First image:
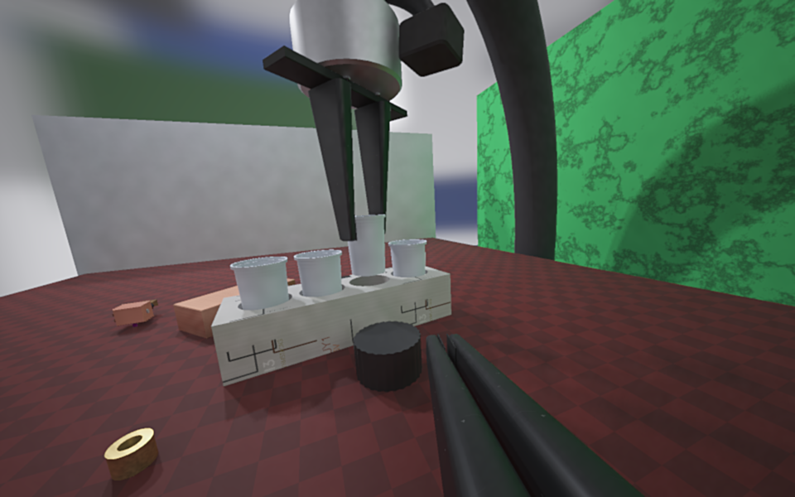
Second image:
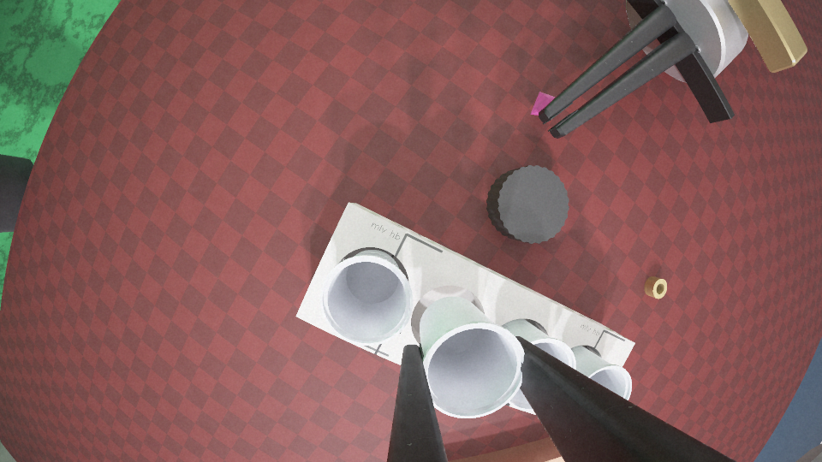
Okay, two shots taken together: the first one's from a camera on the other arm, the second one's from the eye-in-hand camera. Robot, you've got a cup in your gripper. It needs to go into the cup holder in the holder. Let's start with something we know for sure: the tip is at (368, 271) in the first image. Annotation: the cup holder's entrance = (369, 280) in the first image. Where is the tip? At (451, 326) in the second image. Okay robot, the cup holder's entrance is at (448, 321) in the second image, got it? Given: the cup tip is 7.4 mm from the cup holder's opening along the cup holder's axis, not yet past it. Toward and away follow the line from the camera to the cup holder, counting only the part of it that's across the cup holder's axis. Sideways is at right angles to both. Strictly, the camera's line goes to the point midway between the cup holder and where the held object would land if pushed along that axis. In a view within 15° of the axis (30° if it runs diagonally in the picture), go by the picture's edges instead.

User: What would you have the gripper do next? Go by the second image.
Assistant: It's lined up and straight, so guide it straight in.
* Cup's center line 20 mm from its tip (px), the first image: (367, 249)
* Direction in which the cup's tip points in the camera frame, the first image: [0.06, 0.98, 0.17]
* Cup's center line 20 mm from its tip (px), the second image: (459, 342)
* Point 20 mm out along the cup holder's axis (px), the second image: (456, 336)
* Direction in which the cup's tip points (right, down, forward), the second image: [-0.06, -0.06, 1.00]
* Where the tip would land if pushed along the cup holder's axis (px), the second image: (448, 321)
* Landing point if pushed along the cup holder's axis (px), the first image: (369, 280)
